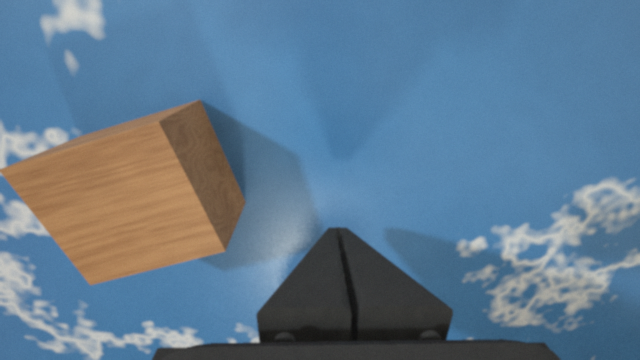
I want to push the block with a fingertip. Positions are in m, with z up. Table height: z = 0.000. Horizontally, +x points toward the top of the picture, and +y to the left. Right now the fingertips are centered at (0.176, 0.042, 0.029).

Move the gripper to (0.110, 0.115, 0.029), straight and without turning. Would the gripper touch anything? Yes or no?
No

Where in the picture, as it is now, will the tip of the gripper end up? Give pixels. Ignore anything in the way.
(196, 340)

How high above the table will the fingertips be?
0.029 m
